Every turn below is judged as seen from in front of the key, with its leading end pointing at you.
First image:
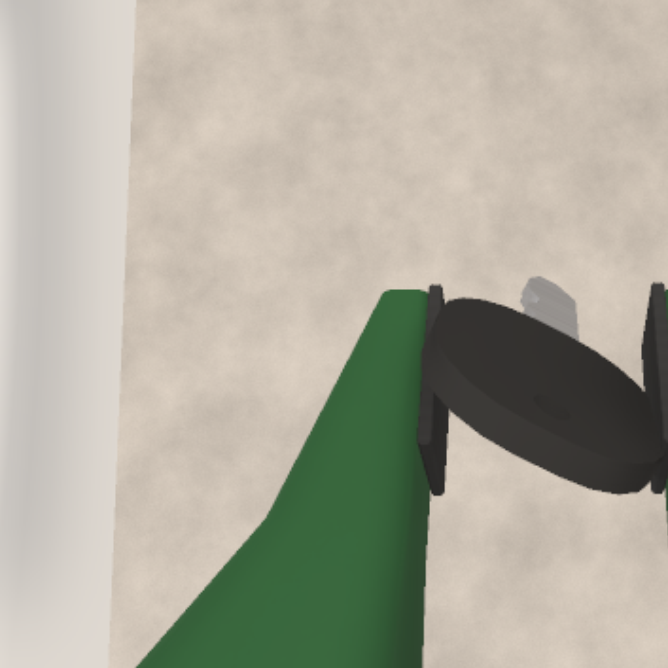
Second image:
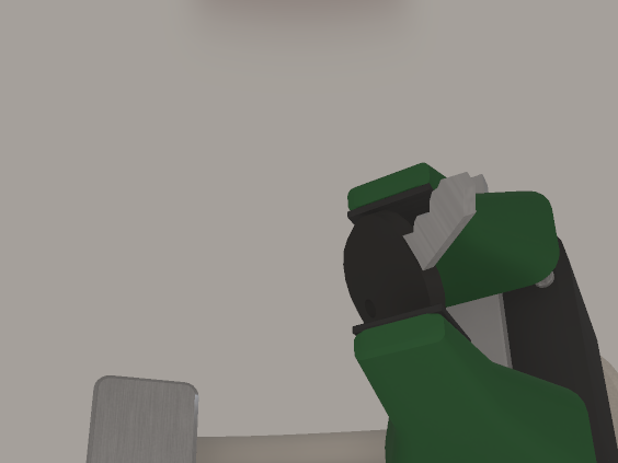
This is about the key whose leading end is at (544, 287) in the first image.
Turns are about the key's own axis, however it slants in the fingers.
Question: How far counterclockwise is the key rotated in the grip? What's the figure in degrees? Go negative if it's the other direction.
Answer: 28
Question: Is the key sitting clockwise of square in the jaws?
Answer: no
